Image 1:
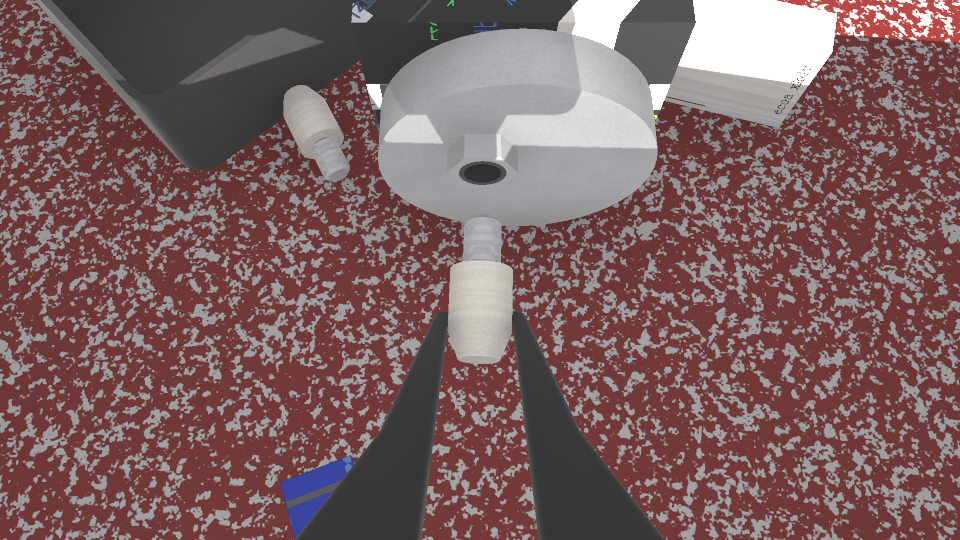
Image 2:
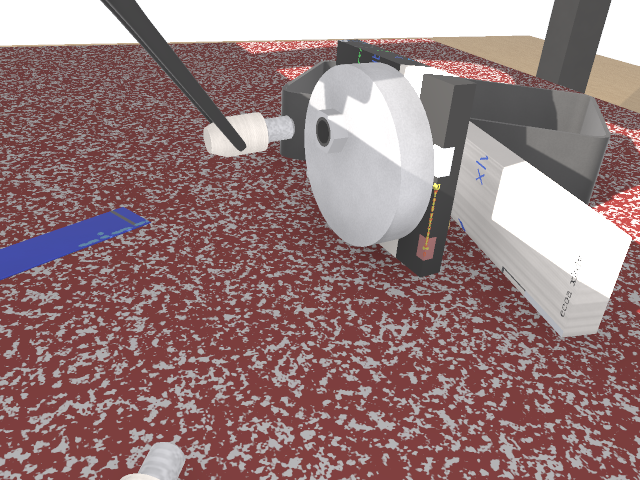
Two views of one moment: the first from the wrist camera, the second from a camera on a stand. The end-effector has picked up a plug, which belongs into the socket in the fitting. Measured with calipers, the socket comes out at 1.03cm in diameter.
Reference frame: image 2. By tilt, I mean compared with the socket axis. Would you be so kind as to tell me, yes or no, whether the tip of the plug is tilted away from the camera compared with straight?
No

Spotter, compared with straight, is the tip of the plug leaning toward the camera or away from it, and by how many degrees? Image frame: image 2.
Toward the camera, 3°

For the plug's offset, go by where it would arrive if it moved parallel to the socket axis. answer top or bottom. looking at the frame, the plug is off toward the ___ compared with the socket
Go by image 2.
top

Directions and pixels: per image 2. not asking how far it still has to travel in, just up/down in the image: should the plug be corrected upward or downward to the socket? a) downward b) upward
a

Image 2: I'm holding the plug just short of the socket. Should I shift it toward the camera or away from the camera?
I should shift it away from the camera.

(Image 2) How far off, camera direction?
1.6 mm too close to the camera.

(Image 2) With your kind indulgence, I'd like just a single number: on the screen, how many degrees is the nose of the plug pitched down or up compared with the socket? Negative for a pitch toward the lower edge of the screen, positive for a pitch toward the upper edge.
+3°

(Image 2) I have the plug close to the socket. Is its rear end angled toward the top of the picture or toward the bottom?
Bottom
